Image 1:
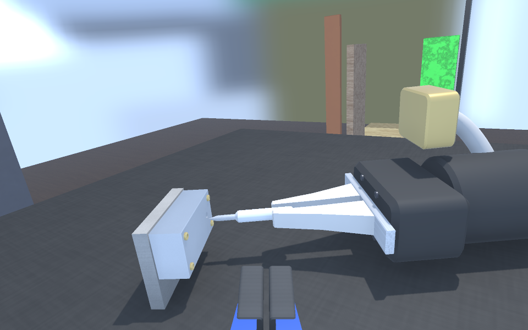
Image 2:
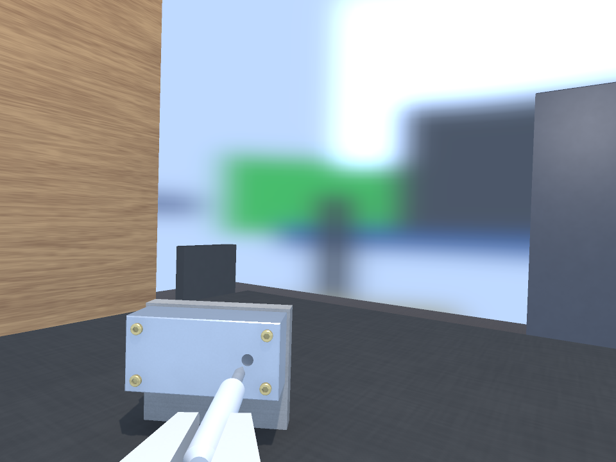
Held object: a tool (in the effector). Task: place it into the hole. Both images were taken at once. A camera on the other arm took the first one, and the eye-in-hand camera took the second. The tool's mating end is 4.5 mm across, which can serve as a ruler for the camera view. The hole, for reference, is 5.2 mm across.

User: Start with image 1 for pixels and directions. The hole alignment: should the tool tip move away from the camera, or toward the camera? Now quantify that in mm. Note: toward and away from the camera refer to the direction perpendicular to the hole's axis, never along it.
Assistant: 0.4 mm away
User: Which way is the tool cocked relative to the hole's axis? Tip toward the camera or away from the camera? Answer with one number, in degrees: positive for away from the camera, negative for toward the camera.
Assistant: -5
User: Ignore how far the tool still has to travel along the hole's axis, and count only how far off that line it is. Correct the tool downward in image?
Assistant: No
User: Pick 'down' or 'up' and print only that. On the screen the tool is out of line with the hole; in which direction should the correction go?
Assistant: up
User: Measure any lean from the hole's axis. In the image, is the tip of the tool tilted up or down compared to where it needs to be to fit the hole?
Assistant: down
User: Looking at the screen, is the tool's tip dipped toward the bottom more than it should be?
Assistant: Yes
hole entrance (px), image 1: (206, 215)
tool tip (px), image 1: (208, 219)
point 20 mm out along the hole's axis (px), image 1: (231, 214)
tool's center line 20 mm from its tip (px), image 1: (234, 216)
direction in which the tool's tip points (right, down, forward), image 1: [-1.00, 0.08, 0.01]
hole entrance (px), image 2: (247, 360)
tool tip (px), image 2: (242, 367)
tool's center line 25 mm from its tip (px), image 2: (231, 392)
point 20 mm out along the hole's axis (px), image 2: (234, 378)
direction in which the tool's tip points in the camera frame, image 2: [-0.01, -0.02, 1.00]
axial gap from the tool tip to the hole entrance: 1.8 mm
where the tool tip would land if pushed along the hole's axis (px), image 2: (243, 365)
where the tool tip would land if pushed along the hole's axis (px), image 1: (206, 219)
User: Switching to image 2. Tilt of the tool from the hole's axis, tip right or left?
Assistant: left
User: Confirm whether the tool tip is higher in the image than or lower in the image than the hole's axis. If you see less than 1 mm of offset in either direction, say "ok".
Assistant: lower
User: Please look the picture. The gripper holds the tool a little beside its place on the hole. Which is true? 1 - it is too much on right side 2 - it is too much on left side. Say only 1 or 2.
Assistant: 2
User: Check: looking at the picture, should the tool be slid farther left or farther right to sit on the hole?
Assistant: Farther right
